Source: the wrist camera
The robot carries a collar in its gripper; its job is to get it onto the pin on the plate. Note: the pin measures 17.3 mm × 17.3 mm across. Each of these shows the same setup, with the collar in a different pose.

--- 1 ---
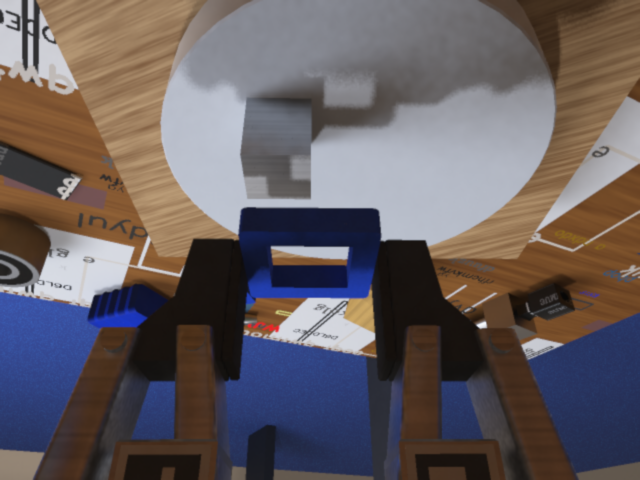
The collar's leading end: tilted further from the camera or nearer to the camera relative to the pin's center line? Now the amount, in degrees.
0.0 deg

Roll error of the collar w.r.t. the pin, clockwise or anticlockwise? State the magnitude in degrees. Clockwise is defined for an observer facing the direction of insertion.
0.0 deg

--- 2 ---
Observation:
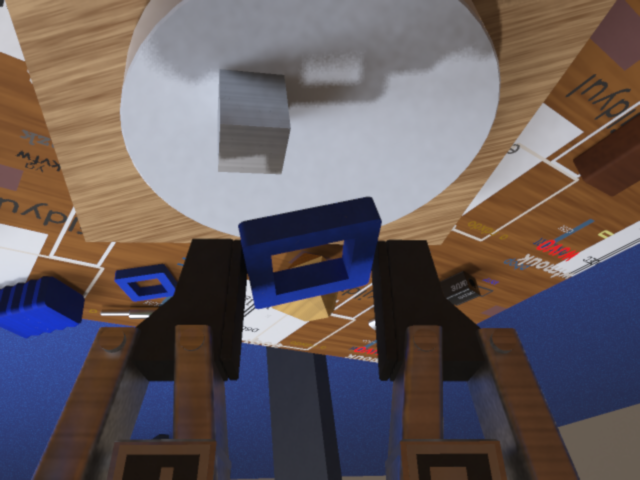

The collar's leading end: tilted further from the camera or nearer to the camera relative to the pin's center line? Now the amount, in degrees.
0.4 deg nearer

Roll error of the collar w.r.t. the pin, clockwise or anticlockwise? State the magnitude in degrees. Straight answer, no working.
10.3 deg anticlockwise

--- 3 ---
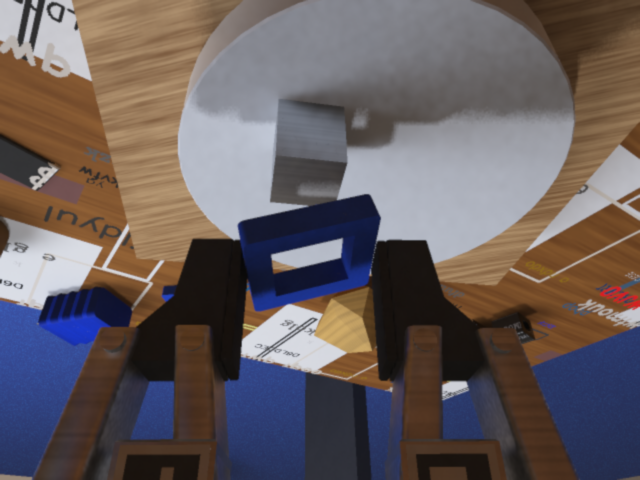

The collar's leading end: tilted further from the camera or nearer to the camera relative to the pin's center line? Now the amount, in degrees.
0.9 deg nearer

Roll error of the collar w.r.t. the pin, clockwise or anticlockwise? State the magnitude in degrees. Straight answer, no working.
8.0 deg anticlockwise

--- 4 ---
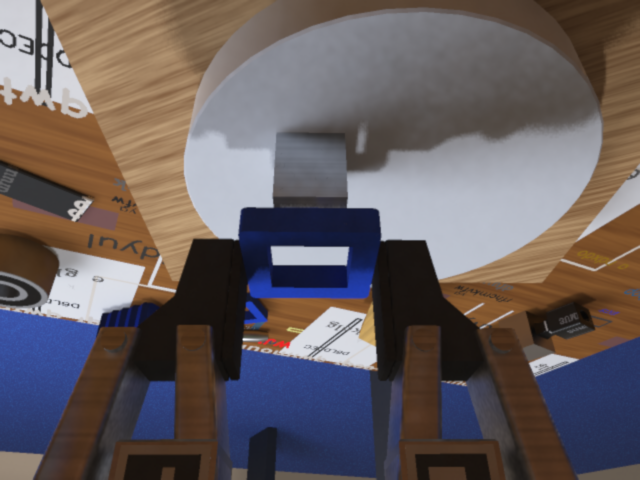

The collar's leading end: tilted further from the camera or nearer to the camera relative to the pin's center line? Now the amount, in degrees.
0.0 deg

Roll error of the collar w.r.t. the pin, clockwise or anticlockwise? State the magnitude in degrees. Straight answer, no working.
0.0 deg
